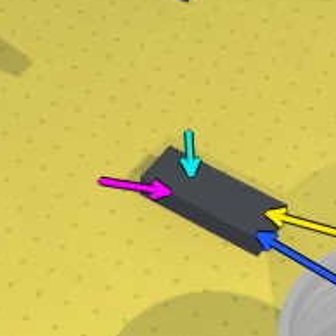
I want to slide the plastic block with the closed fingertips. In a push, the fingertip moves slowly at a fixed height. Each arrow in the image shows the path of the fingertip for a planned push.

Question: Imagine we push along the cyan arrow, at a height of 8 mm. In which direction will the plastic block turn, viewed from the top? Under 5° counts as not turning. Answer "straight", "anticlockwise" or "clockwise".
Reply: anticlockwise
